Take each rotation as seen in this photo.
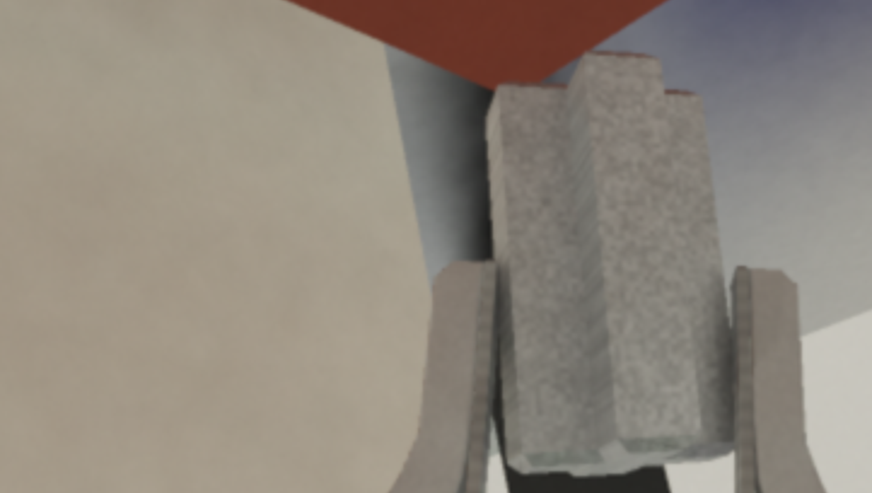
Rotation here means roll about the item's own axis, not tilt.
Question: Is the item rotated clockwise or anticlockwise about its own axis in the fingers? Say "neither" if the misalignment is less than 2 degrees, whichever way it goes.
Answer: clockwise

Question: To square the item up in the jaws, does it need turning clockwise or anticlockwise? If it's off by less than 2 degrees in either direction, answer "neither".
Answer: anticlockwise
